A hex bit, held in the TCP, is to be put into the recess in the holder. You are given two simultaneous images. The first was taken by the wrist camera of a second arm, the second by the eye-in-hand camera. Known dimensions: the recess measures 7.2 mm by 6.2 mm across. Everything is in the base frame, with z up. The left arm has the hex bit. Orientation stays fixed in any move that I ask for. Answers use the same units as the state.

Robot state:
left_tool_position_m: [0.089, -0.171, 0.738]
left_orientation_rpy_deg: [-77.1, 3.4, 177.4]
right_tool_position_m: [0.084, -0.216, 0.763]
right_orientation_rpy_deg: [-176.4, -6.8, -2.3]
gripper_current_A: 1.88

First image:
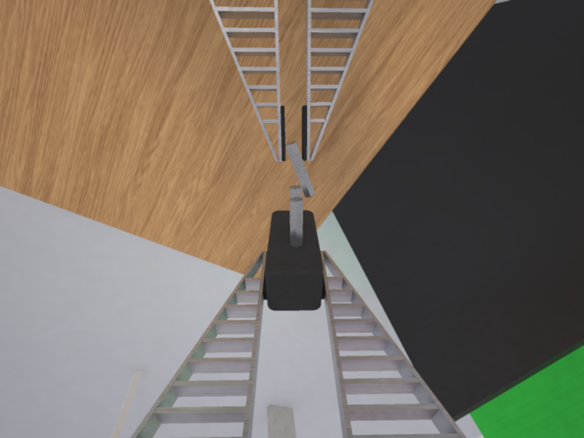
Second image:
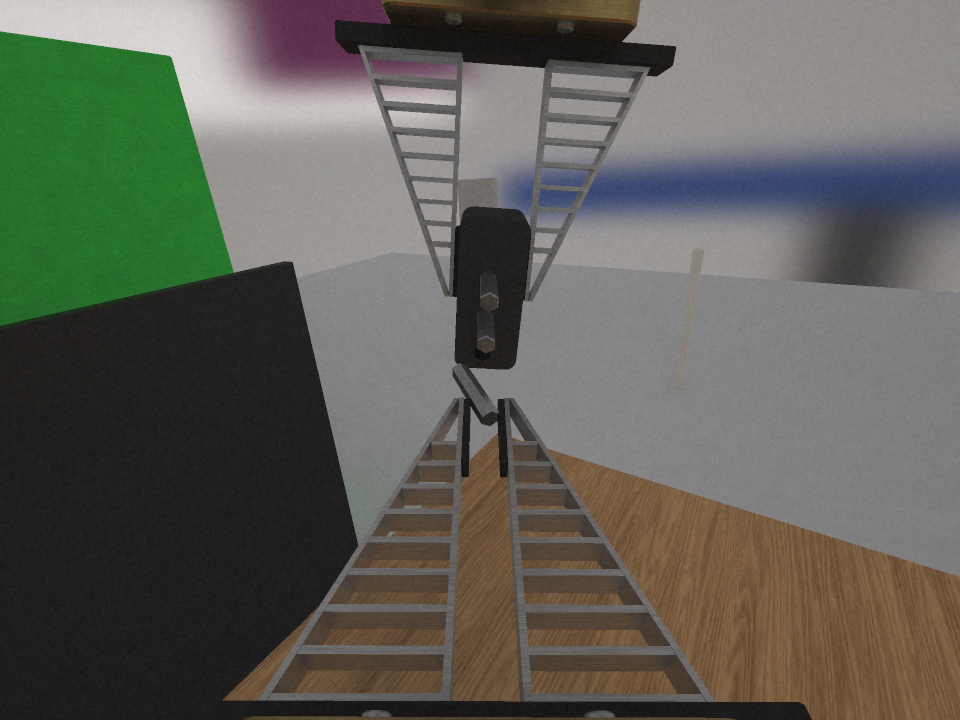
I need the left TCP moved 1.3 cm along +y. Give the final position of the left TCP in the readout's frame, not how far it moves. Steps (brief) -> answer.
Now at [0.089, -0.171, 0.738]
Move by [0.000, 0.013, 0.000]
x: 0.089 + 0.000 = 0.089
y: -0.171 + 0.013 = -0.158
z: 0.738 + 0.000 = 0.738
Final answer: [0.089, -0.158, 0.738]
